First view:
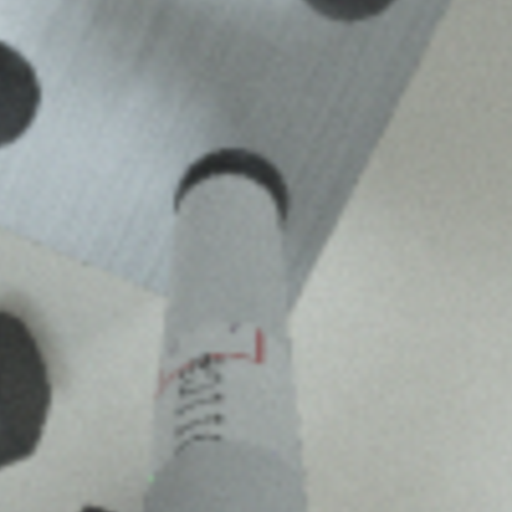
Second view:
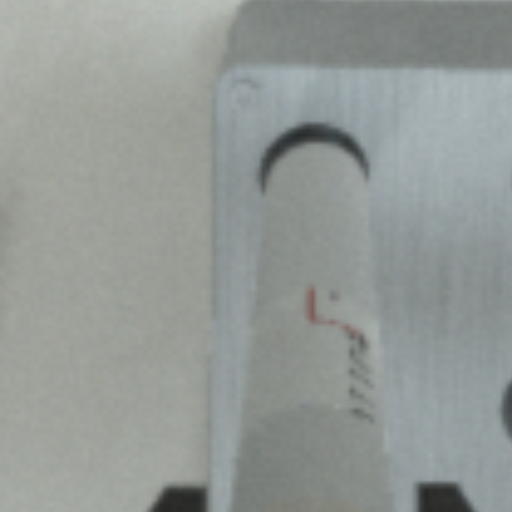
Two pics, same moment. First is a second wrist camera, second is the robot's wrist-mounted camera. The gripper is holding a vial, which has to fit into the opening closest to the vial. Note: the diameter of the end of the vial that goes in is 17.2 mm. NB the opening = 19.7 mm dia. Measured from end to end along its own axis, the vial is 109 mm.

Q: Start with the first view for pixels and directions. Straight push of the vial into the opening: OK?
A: Yes. It's lined up and straight, so slide it straight in.
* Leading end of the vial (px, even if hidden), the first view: [227, 222]
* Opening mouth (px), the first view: [231, 203]
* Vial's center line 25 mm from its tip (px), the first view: [226, 286]
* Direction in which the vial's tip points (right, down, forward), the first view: [-0.06, -0.21, 0.98]
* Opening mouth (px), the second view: [314, 175]
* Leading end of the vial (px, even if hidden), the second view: [316, 187]
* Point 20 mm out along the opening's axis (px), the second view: [313, 222]
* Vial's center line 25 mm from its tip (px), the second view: [315, 251]
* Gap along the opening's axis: 7 mm
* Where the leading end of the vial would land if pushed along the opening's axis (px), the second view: [316, 171]
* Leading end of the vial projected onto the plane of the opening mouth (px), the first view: [227, 205]
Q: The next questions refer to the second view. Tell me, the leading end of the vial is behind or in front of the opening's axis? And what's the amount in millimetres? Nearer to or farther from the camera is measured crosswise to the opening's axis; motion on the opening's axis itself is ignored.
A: 1 mm in front
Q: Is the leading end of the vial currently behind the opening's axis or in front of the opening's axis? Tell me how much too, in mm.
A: 1 mm in front
